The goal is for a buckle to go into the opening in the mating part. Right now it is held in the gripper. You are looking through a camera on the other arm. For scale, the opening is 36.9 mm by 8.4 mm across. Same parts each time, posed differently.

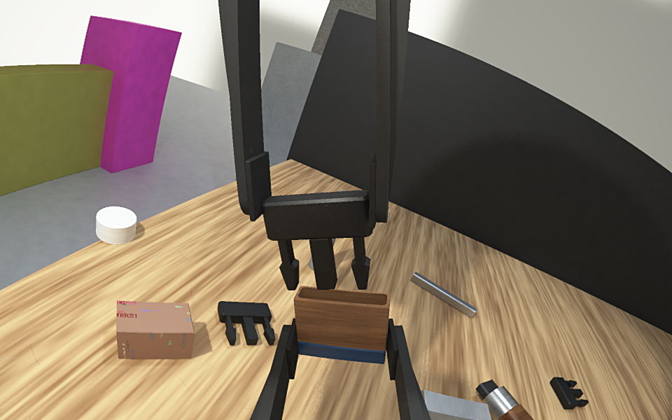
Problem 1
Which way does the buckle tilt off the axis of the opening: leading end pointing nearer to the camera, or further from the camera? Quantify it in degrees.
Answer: 0°
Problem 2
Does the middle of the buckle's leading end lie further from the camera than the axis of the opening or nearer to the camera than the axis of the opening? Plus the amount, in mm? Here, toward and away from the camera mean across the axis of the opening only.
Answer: Nearer, 3 mm
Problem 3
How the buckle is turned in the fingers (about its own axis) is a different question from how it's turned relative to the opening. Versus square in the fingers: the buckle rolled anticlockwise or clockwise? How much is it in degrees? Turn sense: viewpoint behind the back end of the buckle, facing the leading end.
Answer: Anticlockwise, 2°
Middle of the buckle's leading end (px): [327, 285]
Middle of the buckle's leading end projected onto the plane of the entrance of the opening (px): [328, 300]
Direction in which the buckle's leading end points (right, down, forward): [0.11, 0.94, 0.34]

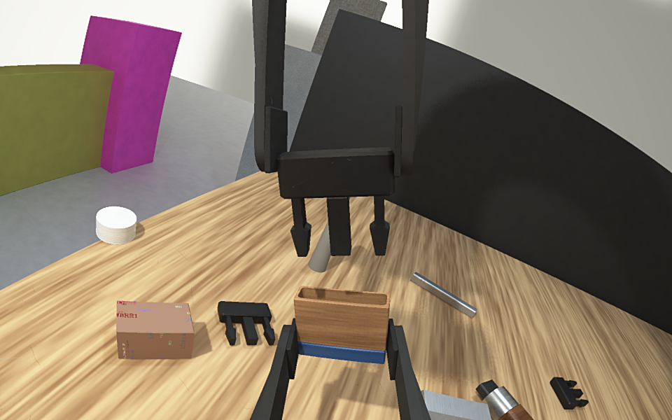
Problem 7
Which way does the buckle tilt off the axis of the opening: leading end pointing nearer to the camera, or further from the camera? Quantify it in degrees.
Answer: 0°
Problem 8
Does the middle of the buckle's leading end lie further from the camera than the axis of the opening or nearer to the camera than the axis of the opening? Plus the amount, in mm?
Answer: Nearer, 7 mm
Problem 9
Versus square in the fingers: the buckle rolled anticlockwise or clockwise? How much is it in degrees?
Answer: Anticlockwise, 5°
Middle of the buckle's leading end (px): [341, 252]
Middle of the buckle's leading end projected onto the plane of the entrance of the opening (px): [341, 305]
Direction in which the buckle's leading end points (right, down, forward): [0.06, 0.94, 0.33]

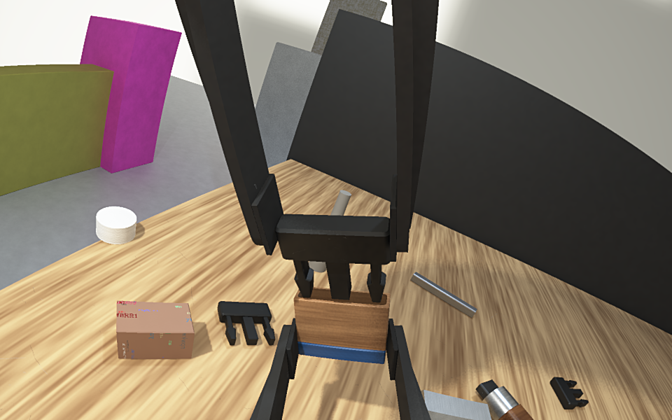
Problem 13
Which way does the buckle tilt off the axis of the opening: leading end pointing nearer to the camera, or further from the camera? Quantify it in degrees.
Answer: Further, 18°
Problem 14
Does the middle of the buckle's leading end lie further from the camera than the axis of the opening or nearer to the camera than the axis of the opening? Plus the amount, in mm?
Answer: Nearer, 3 mm
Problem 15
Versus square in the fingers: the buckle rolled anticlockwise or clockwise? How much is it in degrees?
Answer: 0°
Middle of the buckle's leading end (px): [341, 293]
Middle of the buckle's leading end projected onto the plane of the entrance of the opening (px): [342, 300]
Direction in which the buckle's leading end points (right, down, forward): [0.10, 0.79, 0.60]

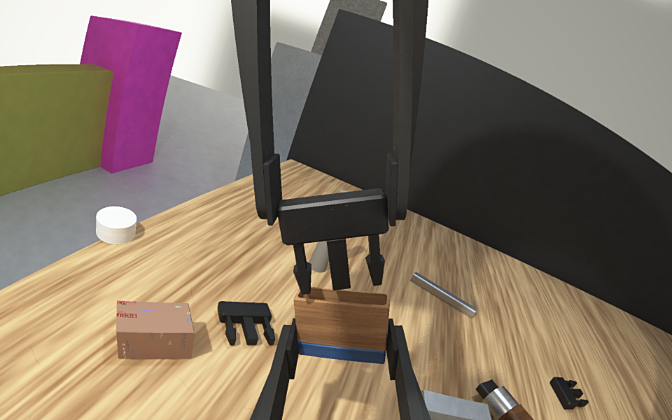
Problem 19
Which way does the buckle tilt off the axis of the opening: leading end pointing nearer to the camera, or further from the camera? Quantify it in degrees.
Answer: Further, 1°
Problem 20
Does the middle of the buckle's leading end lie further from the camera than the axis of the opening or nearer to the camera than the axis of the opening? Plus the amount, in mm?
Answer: Nearer, 2 mm
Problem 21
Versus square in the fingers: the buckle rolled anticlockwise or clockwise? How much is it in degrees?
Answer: Anticlockwise, 6°
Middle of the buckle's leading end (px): [341, 285]
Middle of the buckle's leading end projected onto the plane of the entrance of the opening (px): [341, 299]
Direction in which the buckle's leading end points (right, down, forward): [0.10, 0.93, 0.35]

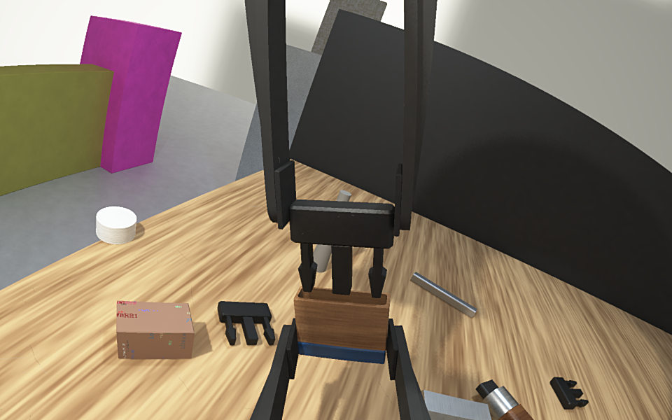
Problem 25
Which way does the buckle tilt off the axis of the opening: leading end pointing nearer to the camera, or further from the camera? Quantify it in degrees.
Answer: 0°
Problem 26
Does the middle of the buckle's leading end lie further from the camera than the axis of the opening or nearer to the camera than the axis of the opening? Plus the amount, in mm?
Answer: 0 mm
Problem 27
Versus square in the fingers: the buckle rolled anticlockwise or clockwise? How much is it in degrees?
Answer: 0°
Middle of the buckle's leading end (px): [342, 290]
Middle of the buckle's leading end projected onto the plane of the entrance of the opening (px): [342, 296]
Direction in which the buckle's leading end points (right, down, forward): [0.01, 0.94, 0.33]

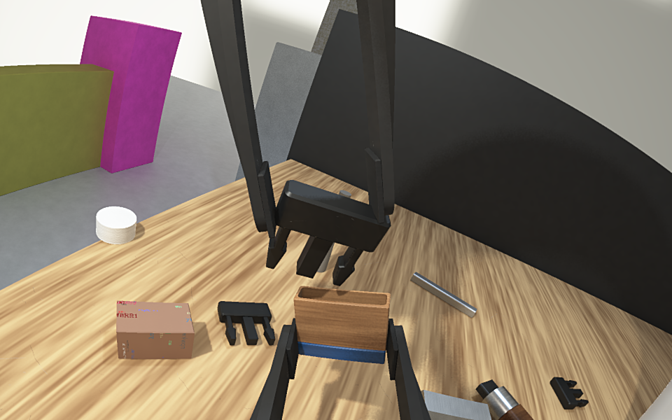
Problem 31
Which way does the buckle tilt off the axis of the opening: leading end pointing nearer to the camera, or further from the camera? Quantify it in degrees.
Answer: Further, 19°
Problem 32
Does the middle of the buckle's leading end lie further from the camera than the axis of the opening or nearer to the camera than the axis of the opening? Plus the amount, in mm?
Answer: Further, 2 mm
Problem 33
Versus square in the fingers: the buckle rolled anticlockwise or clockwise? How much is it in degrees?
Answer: Clockwise, 6°
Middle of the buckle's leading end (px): [304, 271]
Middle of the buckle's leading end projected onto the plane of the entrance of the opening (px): [305, 294]
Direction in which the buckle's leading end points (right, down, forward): [-0.39, 0.74, 0.55]

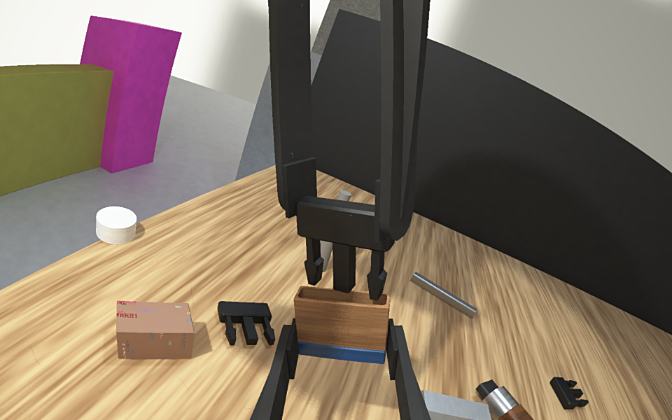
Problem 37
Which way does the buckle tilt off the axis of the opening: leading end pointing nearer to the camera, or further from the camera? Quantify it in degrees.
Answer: 0°
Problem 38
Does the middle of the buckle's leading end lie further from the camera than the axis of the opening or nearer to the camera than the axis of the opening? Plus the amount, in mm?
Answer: Further, 3 mm
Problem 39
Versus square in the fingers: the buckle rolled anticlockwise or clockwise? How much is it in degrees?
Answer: Anticlockwise, 12°
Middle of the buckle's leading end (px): [344, 288]
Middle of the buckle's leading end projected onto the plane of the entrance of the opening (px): [344, 291]
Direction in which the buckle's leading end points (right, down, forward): [0.01, 0.94, 0.33]

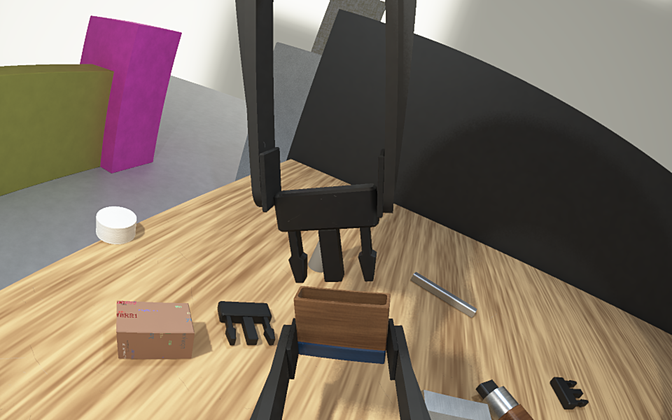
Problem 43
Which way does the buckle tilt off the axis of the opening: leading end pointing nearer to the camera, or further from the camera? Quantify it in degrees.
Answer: Nearer, 6°
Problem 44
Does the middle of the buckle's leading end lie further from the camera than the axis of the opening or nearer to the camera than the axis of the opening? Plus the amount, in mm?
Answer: Further, 1 mm
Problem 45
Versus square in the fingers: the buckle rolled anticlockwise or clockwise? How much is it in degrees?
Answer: 0°
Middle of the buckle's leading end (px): [334, 278]
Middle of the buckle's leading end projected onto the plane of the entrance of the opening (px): [335, 294]
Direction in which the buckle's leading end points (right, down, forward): [0.11, 0.97, 0.23]
